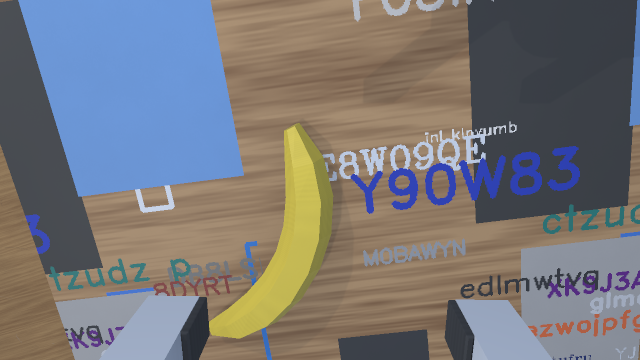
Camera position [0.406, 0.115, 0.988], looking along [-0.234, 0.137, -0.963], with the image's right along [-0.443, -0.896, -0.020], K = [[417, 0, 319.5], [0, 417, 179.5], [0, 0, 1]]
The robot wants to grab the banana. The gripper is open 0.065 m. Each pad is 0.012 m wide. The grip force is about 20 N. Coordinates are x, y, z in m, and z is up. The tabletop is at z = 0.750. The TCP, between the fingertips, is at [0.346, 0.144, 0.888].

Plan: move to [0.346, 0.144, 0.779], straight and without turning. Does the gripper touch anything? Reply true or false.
false

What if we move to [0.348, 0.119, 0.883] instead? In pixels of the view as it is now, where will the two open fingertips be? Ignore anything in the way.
[289, 264] and [525, 267]

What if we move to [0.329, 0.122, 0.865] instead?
[312, 288] and [509, 291]

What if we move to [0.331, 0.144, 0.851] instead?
[257, 288] and [433, 291]
